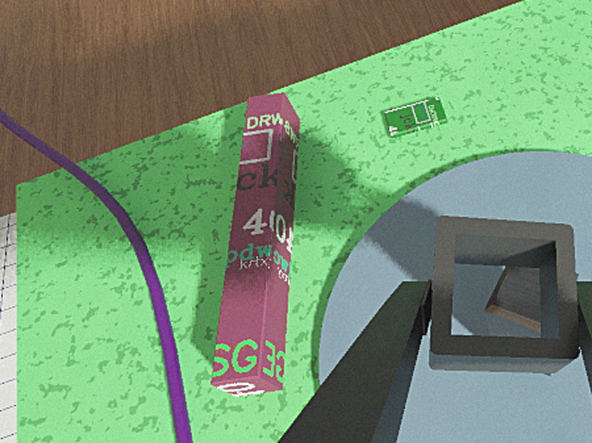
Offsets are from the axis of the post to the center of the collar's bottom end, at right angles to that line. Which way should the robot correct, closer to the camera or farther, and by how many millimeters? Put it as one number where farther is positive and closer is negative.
+12 mm

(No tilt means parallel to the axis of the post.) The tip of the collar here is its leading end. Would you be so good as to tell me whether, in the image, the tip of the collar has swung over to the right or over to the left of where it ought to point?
It has swung 11° over to the left.

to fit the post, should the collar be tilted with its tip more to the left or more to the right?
right

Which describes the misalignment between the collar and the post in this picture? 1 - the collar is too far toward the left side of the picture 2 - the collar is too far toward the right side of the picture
1

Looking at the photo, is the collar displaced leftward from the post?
Yes

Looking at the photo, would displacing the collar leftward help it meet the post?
No

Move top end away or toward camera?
away

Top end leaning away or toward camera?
toward

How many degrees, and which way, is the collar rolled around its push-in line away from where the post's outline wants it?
24° counterclockwise.

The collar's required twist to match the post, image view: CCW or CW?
CW

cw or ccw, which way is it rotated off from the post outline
ccw
